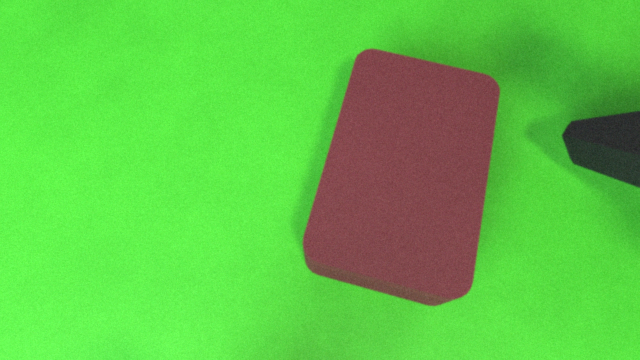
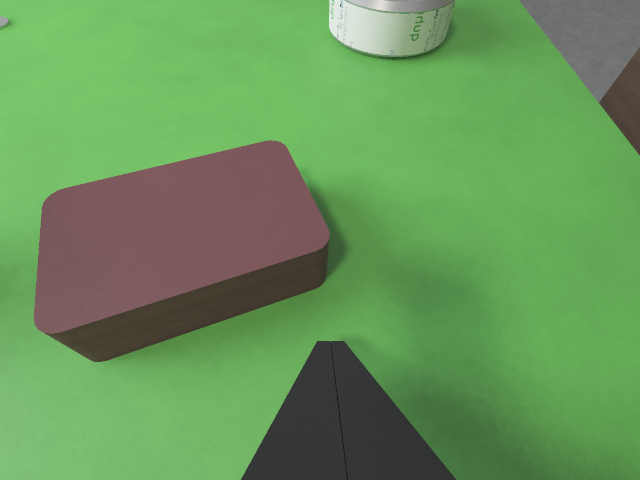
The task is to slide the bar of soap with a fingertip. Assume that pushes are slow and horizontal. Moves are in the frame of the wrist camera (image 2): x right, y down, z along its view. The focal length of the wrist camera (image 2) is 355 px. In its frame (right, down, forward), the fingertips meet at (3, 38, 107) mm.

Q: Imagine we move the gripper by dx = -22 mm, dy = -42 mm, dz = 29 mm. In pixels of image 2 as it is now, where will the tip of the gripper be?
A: (271, 228)

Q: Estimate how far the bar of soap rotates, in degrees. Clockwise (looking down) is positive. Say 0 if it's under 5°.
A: -22
